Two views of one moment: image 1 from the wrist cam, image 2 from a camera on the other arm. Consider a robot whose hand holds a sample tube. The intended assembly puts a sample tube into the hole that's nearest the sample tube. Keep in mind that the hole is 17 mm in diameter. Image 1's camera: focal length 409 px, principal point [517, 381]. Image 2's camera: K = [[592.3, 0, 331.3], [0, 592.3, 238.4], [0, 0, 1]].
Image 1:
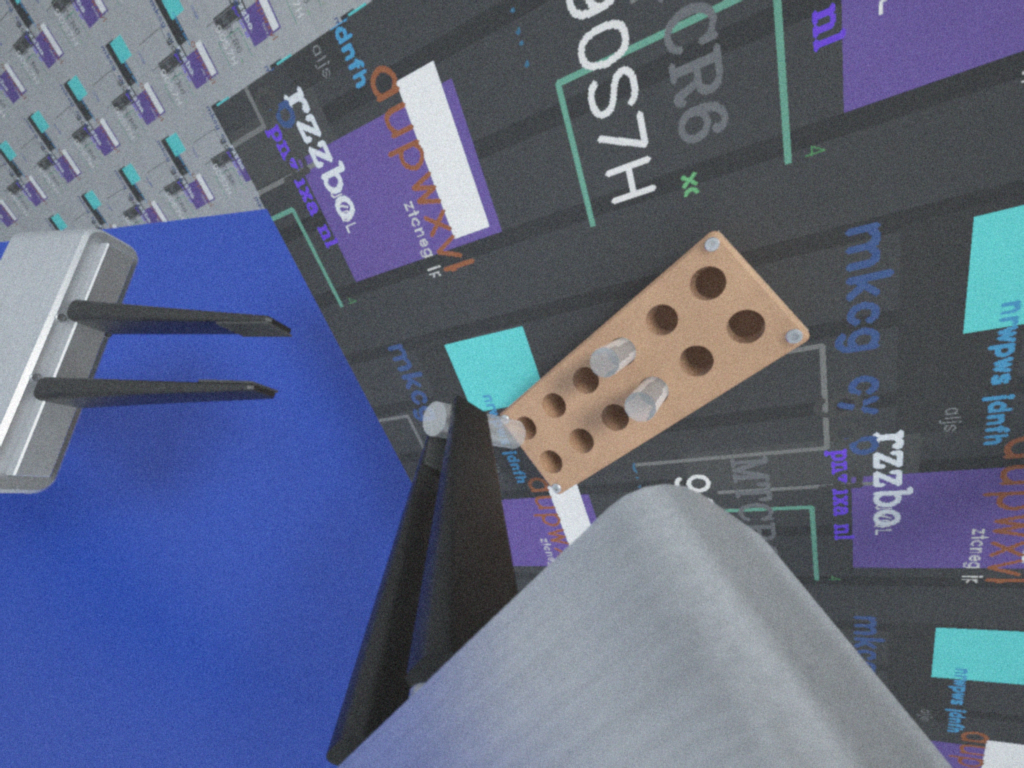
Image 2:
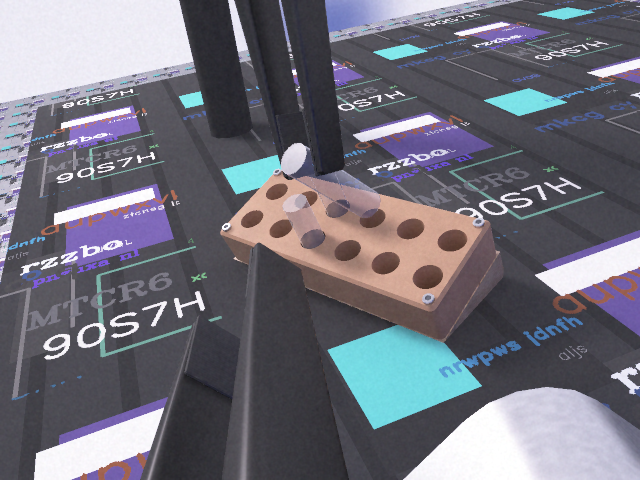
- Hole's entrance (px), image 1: [553, 405]
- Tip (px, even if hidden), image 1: [515, 434]
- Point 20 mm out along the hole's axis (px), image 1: [540, 414]
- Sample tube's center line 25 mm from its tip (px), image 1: [485, 428]
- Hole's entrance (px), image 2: [385, 262]
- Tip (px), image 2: [369, 204]
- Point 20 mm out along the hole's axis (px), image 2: [376, 240]
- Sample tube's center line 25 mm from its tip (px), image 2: [339, 186]
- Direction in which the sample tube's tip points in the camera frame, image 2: [0.63, 0.31, 0.71]
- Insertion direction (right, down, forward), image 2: [0.32, 0.67, 0.67]
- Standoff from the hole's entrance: 47.9 mm
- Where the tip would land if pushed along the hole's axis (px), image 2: [391, 263]
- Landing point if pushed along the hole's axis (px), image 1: [550, 410]
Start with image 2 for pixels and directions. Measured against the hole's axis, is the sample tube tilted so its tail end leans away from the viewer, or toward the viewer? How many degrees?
12 deg toward
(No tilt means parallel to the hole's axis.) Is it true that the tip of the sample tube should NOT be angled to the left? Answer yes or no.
no
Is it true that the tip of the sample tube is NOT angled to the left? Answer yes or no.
yes
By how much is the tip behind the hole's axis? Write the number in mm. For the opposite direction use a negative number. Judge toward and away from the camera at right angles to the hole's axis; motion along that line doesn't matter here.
-2.2
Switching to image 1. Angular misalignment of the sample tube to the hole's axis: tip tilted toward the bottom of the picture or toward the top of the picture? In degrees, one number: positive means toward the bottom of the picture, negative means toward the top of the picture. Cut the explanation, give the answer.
24
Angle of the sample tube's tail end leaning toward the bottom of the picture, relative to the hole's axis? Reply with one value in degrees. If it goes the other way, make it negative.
-24
